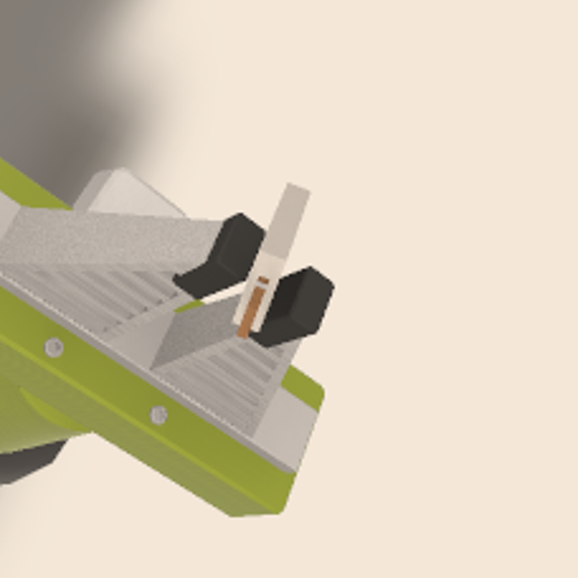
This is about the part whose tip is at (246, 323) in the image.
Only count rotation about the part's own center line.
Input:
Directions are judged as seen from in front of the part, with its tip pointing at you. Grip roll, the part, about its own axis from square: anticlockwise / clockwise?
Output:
Anticlockwise
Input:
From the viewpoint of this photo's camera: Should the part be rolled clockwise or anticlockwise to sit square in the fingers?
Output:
Clockwise
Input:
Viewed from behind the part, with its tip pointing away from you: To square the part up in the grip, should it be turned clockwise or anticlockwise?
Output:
Anticlockwise
